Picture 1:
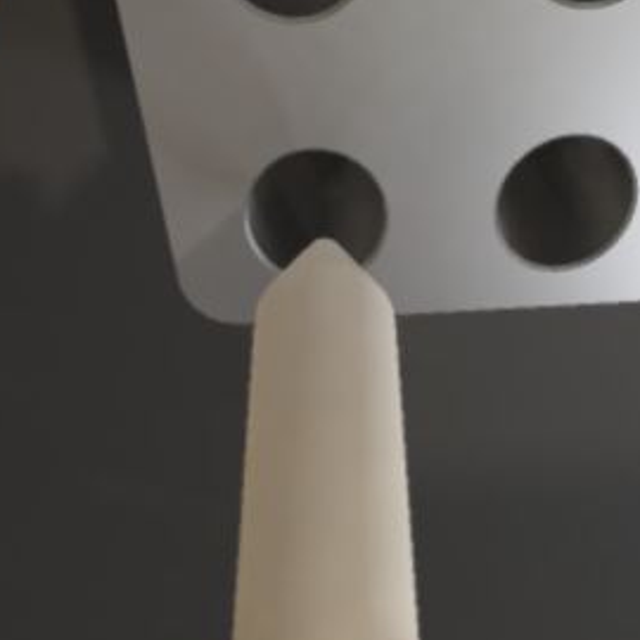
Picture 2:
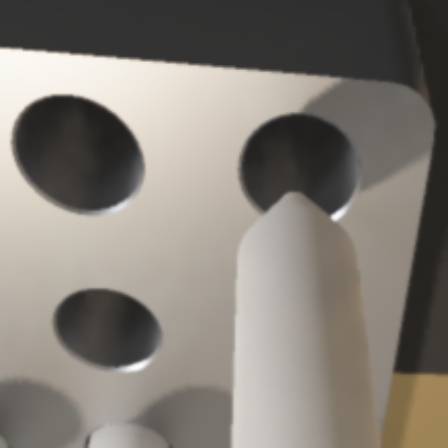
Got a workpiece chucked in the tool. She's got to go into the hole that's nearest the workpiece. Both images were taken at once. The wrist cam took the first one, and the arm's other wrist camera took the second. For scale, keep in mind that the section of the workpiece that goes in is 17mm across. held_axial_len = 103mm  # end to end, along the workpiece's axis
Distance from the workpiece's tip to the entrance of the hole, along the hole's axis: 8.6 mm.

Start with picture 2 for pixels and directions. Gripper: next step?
Move the workpiece 0.10 cm right. Then slide it straight in.
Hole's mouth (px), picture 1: (316, 220)
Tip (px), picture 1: (324, 253)
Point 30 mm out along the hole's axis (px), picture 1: (320, 355)
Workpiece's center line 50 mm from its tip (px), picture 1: (325, 536)
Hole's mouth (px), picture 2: (300, 174)
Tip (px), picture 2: (294, 204)
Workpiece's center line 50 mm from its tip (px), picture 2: (306, 436)
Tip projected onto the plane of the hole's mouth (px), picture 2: (294, 174)
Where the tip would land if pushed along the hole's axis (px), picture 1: (323, 219)
